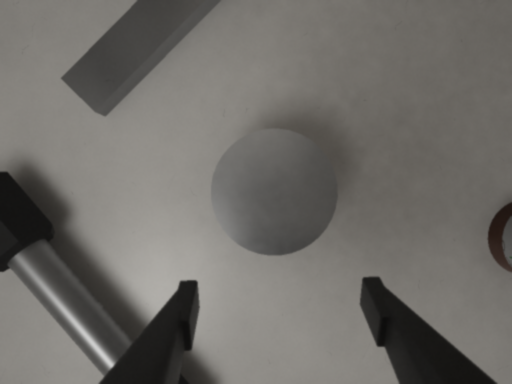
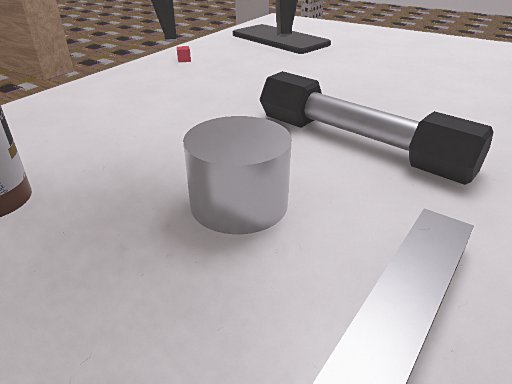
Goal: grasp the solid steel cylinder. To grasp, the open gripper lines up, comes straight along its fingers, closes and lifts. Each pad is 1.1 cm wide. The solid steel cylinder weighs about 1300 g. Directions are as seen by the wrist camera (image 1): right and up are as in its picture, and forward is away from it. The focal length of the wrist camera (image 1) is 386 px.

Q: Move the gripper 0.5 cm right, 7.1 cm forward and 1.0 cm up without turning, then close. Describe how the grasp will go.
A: It slips out as the fingers close.

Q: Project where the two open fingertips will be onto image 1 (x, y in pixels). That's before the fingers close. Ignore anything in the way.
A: [225, 244] and [335, 242]

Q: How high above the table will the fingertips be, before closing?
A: 2.8 cm
